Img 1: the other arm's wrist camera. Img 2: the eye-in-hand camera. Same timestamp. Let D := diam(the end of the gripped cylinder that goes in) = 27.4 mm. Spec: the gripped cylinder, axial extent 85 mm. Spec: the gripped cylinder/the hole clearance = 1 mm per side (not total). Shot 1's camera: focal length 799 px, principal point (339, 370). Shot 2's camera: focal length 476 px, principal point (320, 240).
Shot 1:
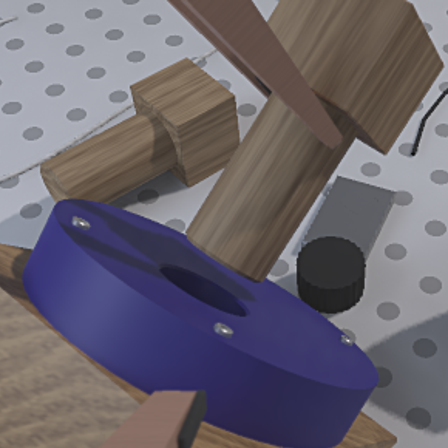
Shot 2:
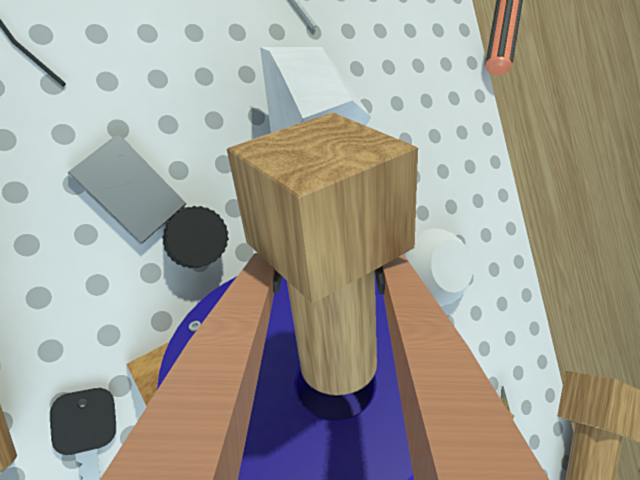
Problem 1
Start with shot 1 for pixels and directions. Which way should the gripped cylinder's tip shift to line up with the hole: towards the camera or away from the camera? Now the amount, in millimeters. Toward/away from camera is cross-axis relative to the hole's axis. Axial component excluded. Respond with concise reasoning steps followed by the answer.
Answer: Shot 1: tip at (222, 260), hole at (205, 289)
Shot 2: tip at (338, 365), hole at (335, 382)
Let g be the gap along the axis, d the offset away from shot 1's camera, and s the offset to the right in shot 1
s ≈ 0.4 mm
In shot 1 it looks 10.4 mm out along the axis: 0.97 g + 0.22 d = 10.4
In shot 2 it looks 1.5 mm across the axis (right is positive): -0.93 d + 0.38 s = 1.5
Solving: g = 11.1 mm, d = -1.4 mm
So: 1.4 mm away

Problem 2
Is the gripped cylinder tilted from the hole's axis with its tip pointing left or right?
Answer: Left

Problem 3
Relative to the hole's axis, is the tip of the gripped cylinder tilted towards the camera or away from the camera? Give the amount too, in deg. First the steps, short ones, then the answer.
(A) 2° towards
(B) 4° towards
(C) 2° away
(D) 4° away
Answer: If it were straight, the gripped cylinder would be seen about 80° from end-on
It's seen about 84° from end-on
Its back end leans 84 - 80 = 4° away from the camera, so its tip points towards the camera
So: B

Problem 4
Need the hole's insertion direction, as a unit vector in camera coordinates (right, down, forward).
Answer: [-0.50, 0.83, 0.23]

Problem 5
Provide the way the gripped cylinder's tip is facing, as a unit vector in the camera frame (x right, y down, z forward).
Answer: [-0.55, 0.82, 0.13]

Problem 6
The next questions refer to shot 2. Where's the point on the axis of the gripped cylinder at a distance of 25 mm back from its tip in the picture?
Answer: (334, 315)

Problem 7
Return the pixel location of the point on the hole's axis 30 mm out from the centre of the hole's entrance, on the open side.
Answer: (334, 331)

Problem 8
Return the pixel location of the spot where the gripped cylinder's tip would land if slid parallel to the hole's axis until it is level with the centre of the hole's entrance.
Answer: (339, 382)

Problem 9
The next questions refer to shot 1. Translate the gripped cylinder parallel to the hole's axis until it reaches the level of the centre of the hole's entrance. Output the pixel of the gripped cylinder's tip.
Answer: (205, 291)

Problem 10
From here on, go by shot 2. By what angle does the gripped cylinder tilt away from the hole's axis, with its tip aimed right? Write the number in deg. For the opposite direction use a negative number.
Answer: 3

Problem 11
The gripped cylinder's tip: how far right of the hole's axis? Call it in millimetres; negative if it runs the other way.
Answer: 1.5
